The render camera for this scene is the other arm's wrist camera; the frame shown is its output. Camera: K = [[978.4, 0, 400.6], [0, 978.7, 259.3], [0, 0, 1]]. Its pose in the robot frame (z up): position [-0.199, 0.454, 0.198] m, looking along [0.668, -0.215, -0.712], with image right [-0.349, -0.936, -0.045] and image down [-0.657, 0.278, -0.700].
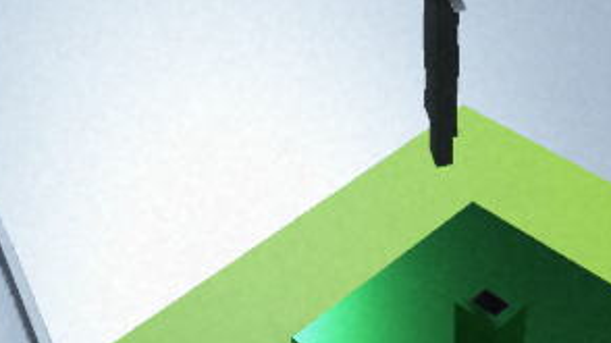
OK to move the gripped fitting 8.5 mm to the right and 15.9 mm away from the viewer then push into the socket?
No. That move goes the wrong way. Swing the gripped fitting's upper end 6° away from the viewer, pivoting on its tip. Turn it 33° anticlockwise, as seen from its upper end. Shift the gripped fitting 8.5 mm to the right and 15.9 mm toward the viewer. Then slide it straight in.
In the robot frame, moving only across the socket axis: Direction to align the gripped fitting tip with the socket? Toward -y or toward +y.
-y
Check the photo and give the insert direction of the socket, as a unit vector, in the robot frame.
[0.00, 0.00, -1.00]
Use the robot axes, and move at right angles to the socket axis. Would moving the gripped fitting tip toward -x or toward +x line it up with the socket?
-x
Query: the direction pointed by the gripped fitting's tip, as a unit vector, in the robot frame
[0.11, -0.03, -0.99]
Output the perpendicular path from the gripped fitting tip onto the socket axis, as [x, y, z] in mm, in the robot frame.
[-17.9, -1.6, 0.0]
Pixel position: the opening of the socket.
(490, 302)
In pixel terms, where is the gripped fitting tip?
(440, 157)
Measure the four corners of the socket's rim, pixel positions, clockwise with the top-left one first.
(472, 300), (485, 288), (509, 304), (495, 315)
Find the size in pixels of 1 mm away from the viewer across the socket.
4.4
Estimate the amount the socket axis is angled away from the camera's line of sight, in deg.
42
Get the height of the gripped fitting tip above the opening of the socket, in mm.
18.8
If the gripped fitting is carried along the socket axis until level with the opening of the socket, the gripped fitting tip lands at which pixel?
(442, 237)
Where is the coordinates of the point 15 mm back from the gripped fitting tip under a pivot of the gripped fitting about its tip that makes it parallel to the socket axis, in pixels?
(439, 83)
